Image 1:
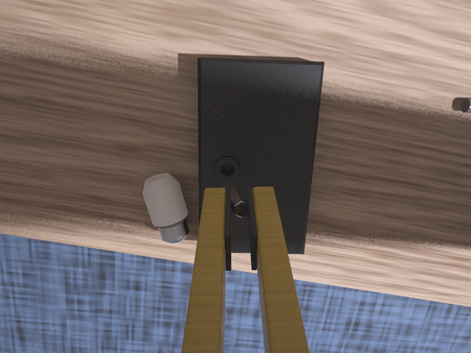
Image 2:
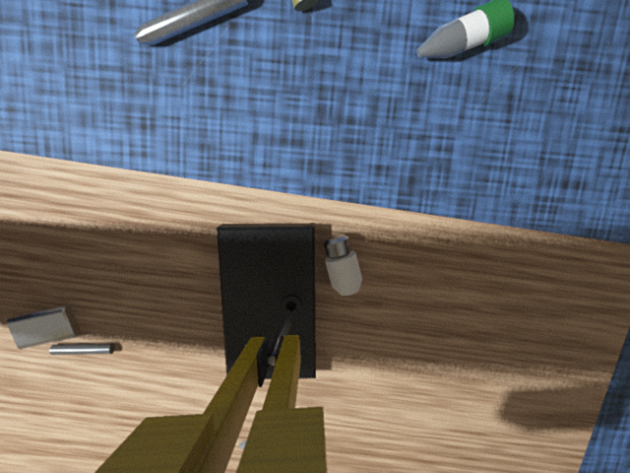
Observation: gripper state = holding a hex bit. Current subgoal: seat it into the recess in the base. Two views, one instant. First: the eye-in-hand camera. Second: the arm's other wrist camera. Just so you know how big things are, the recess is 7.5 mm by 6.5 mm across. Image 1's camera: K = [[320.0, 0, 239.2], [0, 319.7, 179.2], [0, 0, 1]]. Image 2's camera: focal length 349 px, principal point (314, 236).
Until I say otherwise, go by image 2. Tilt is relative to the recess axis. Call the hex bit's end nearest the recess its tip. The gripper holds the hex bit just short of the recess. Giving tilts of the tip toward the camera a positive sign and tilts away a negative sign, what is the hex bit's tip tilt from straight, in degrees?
+5.5°
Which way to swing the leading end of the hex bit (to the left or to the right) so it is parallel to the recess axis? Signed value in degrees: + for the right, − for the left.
-6.6
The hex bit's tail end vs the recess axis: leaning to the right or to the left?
Left
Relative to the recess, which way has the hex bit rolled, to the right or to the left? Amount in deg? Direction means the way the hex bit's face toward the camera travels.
2.9° left
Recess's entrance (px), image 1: (227, 170)
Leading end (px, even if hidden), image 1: (228, 182)
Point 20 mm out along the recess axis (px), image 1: (226, 181)
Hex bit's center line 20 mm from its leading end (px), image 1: (234, 193)
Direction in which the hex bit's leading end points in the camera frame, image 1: [-0.15, -0.23, 0.96]
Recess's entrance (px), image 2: (291, 306)
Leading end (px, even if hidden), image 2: (287, 319)
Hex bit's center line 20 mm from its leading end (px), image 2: (281, 337)
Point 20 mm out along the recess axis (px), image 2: (289, 319)
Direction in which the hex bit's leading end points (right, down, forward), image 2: [0.12, -0.27, 0.95]
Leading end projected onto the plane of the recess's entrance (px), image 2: (289, 306)
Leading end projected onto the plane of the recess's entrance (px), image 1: (229, 170)
